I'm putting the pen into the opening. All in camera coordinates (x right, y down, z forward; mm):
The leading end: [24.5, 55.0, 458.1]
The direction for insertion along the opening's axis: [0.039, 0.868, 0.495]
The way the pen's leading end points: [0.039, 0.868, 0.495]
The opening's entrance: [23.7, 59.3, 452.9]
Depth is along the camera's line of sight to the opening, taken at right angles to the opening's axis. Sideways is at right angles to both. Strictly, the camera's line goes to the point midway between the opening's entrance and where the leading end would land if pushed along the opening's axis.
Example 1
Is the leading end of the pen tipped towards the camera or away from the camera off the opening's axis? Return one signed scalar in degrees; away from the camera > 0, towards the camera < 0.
0
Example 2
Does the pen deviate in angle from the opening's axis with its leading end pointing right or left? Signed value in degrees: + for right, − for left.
0
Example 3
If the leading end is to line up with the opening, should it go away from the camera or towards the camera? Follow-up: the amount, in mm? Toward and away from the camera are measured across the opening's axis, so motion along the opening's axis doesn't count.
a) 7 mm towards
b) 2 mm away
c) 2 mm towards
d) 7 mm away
a
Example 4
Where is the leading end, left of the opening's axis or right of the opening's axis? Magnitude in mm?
right, 1 mm
